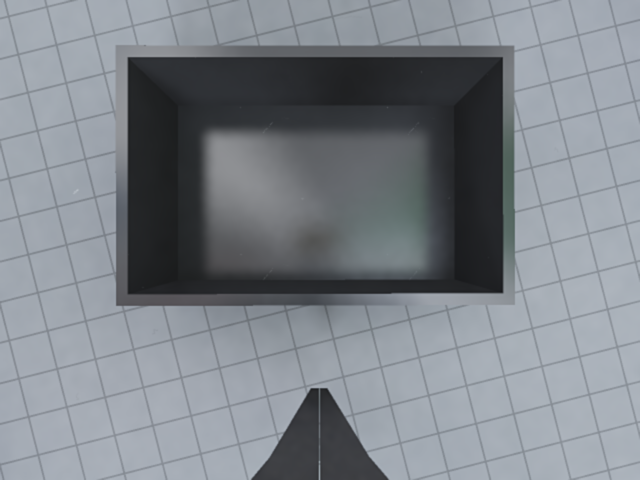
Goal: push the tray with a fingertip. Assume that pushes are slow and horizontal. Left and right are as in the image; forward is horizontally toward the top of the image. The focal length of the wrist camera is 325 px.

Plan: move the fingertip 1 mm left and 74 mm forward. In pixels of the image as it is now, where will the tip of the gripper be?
(316, 223)

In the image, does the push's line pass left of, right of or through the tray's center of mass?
Through it

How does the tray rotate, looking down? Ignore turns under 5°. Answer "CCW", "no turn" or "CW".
no turn
